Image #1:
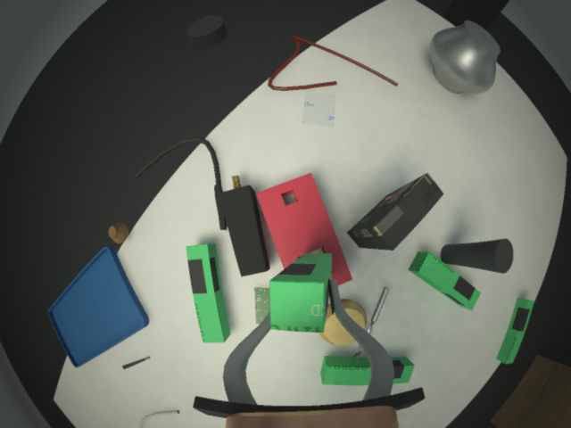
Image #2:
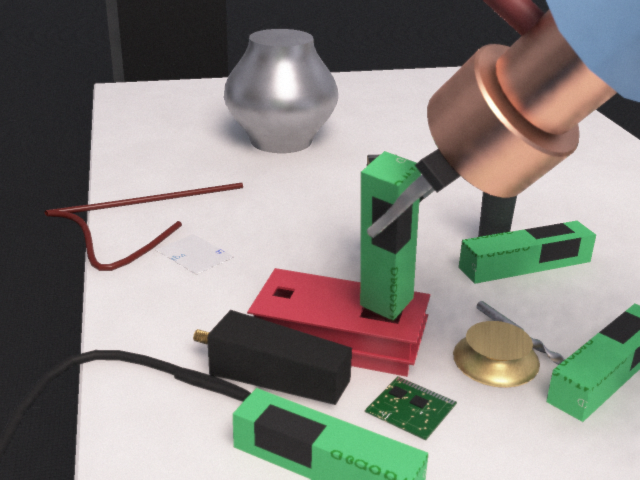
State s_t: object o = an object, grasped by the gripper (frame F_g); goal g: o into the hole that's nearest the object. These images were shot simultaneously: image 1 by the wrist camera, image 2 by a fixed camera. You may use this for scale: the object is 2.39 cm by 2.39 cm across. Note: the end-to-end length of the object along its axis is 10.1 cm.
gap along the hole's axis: 5 mm
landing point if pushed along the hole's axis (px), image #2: (386, 309)
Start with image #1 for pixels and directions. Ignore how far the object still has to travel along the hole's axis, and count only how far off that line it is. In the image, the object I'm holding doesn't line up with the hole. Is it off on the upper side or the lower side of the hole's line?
lower
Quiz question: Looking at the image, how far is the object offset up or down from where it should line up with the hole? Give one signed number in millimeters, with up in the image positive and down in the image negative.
-2 mm
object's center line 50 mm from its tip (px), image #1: (310, 280)
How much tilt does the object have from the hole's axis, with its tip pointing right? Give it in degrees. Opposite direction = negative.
+10
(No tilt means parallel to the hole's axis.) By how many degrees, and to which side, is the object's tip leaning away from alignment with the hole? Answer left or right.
10 degrees, right
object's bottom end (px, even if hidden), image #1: (317, 267)
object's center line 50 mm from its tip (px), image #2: (388, 240)
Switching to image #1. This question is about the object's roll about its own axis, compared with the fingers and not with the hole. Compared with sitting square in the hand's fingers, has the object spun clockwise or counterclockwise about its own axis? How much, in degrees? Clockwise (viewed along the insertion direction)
0°
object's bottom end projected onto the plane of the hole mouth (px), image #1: (317, 266)
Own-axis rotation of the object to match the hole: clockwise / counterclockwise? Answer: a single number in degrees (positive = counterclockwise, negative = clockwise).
+20
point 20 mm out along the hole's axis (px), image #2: (384, 282)
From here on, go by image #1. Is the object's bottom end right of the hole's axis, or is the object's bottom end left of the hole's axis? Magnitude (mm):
right, 2 mm
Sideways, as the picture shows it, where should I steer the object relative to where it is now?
Further left
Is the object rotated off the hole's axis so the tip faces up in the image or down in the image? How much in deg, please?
up, 4°
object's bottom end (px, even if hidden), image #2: (386, 302)
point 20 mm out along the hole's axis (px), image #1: (317, 267)
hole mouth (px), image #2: (382, 309)
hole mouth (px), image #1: (315, 264)
